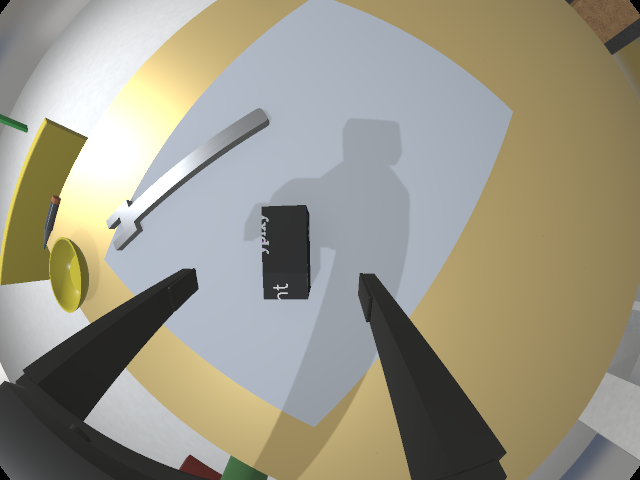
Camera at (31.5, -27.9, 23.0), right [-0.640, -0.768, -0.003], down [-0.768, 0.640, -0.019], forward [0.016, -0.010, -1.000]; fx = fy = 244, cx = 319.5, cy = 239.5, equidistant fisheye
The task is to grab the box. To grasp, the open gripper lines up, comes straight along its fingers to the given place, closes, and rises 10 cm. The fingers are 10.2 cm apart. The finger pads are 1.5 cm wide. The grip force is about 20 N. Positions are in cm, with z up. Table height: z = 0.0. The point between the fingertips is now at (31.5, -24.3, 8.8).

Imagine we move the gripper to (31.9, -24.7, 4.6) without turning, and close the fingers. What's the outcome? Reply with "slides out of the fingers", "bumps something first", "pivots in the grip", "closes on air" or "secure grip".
secure grip

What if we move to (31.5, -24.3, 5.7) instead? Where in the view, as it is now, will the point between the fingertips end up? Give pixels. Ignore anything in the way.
(281, 276)

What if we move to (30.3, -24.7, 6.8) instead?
(295, 287)

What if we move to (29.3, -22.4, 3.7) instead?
(285, 307)

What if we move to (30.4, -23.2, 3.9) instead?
(284, 292)

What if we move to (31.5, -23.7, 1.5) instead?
(284, 274)

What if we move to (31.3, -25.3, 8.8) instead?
(288, 274)

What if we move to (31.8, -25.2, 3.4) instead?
(292, 263)
